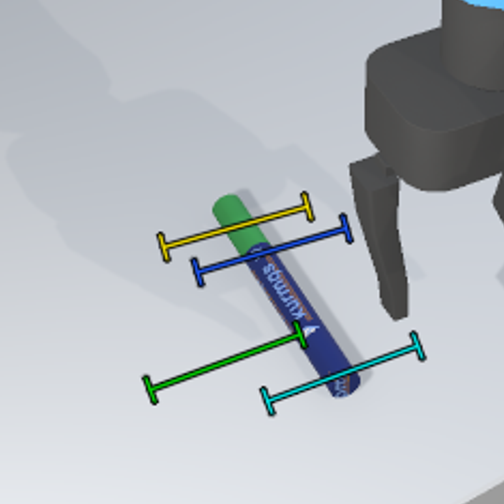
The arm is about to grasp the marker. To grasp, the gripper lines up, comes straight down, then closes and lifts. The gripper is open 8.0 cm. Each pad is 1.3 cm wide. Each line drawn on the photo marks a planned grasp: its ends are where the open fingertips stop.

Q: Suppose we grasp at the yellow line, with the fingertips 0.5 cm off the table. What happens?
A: It's held firmly, and lifts cleanly.
